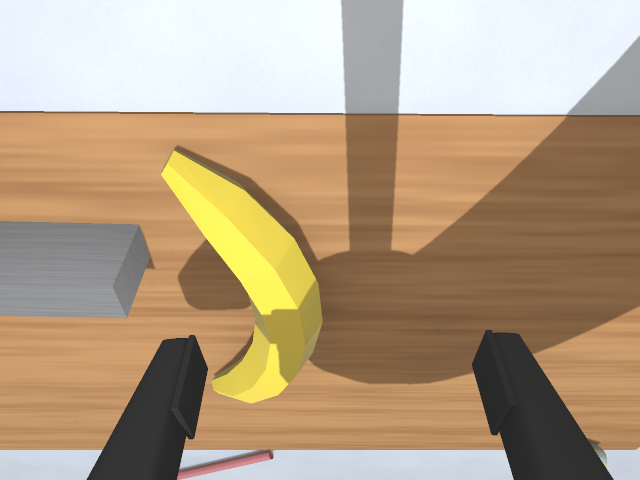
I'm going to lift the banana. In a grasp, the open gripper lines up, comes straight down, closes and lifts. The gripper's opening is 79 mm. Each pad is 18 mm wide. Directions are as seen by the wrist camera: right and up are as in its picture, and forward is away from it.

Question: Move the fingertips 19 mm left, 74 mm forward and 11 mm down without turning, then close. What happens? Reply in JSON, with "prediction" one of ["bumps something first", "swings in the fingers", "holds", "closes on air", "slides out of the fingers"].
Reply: {"prediction": "holds"}

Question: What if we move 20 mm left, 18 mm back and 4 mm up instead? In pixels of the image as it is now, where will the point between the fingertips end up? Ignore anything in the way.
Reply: (263, 350)
